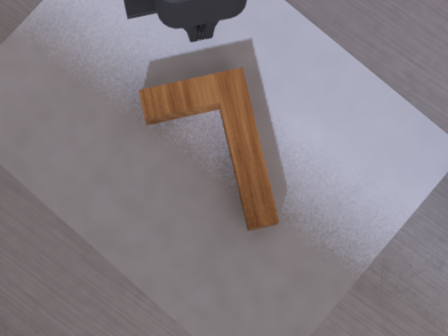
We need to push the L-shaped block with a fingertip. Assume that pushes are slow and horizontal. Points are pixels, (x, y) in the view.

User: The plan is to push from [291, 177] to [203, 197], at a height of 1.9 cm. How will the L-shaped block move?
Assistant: It slides, and turns clockwise by about 40° (seen from above).

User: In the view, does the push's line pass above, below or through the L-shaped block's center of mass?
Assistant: Below it

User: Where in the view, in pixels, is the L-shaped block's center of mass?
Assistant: [223, 133]

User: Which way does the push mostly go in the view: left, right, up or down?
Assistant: left
